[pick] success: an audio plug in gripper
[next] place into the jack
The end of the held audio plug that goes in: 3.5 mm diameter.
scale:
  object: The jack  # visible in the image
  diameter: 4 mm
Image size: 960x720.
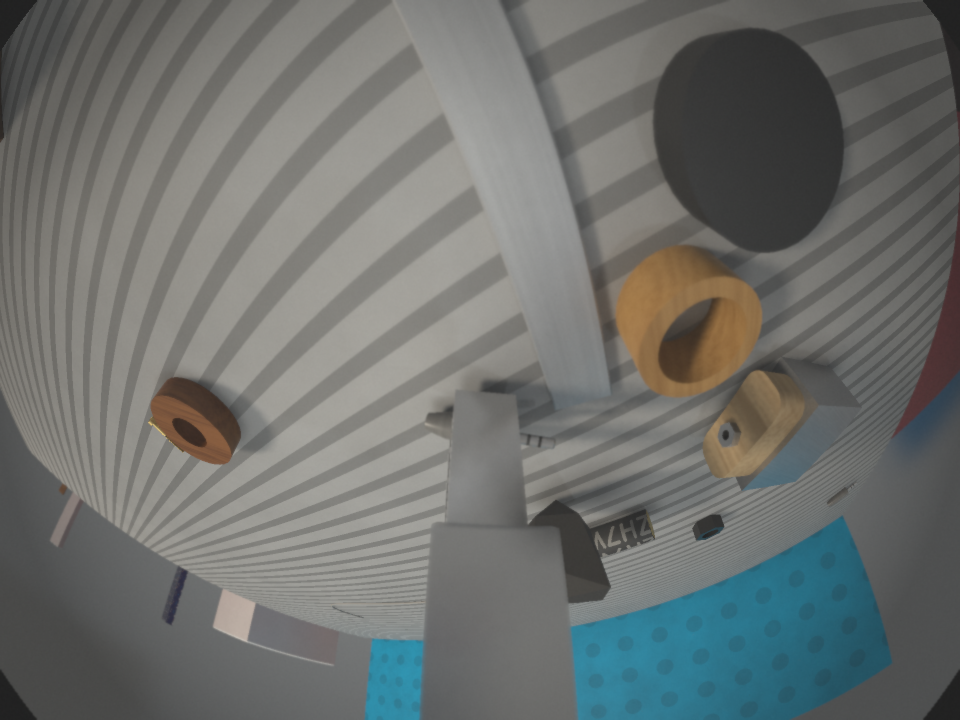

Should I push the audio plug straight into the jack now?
Not yet. Swing the audio plug's rear end 6 degrees down in the image and 14 degrees closer to the camera, pivoting on its leading end. Shift the audio plug 4.0 mm up in the image and 3.2 mm closer to the camera. Then guide it straight in.
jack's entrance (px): (725, 435)
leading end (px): (555, 444)
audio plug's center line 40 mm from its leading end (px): (429, 421)
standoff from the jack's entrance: 68.0 mm
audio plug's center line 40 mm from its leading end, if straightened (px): (422, 434)
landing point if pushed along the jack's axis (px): (719, 445)
